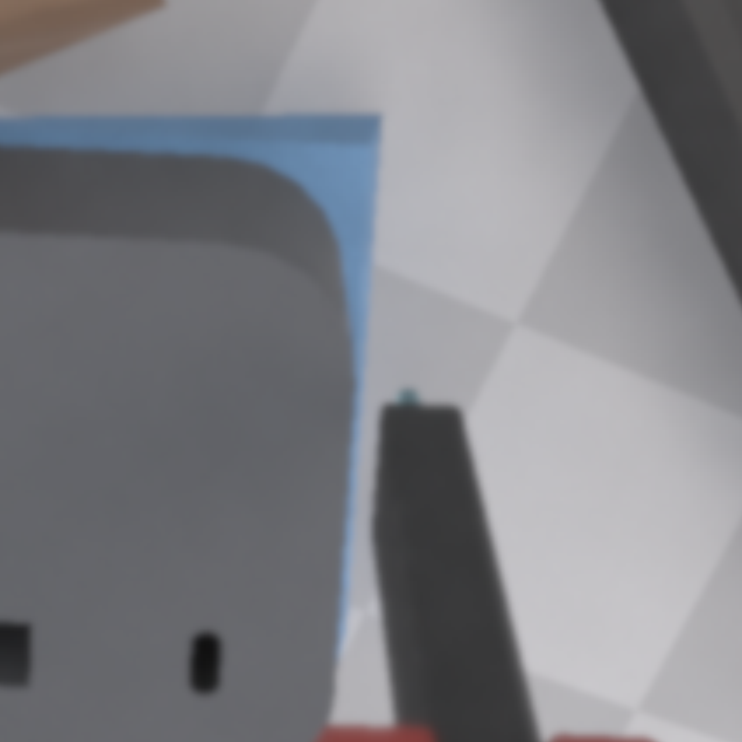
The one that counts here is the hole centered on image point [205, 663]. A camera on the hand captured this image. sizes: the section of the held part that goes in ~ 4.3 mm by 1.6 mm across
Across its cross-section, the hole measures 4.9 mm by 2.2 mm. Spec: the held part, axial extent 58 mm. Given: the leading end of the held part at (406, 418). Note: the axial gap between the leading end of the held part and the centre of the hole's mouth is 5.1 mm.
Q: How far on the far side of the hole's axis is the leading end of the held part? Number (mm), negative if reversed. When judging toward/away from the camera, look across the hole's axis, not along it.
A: -19.3
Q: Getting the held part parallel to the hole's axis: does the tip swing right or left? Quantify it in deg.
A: 0°
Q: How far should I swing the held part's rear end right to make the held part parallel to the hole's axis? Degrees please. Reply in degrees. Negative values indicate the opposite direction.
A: 0
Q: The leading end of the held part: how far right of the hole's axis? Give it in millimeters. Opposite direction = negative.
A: 14.2
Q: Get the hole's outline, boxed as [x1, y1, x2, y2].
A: [188, 631, 222, 695]
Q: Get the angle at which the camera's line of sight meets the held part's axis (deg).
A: 23°
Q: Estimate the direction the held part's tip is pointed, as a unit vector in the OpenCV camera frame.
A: [-0.01, -0.27, 0.96]
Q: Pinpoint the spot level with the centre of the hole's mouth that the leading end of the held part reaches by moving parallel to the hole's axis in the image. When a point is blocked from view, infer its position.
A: (401, 388)
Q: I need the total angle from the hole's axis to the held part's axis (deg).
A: 0°
